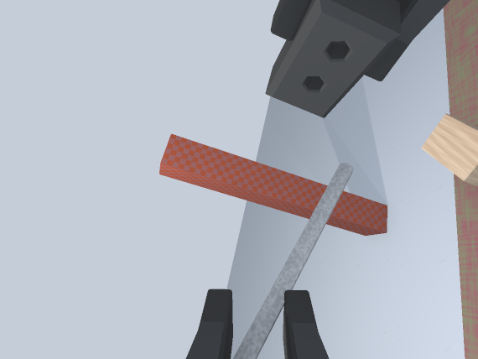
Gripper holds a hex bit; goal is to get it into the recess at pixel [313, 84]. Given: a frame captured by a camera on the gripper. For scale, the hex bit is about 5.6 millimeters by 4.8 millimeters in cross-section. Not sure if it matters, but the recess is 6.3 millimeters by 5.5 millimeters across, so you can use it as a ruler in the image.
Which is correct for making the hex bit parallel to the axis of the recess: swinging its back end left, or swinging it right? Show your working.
Leading end at (346, 167)
50 mm back along its center line: (276, 299)
If it were straight, that would be at (334, 325)
The difference has a component of 61.7 px left
At about 3.78 px/mm, that's 61.7 / 3.78 = 16.3 mm
Its back end leans asin(16.3 / 50) = 19° that way, so its leading end points right
Answer: right
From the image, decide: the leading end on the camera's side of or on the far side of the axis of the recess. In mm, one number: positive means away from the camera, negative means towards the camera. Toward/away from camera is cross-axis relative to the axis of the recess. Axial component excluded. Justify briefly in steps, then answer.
Leading end at (346, 167), recess at (313, 84)
Gap along the axis ≈ 10.6 mm
Pushed straight in, it lands at (348, 142)
Its miss has a component of 55.1 px away from the camera
Scale that way ≈ 1.98 px/mm
Offset = 55.1 / 1.98 = 27.8 mm
Answer: 27.8
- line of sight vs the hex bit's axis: 56°
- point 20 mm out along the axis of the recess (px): (305, 137)
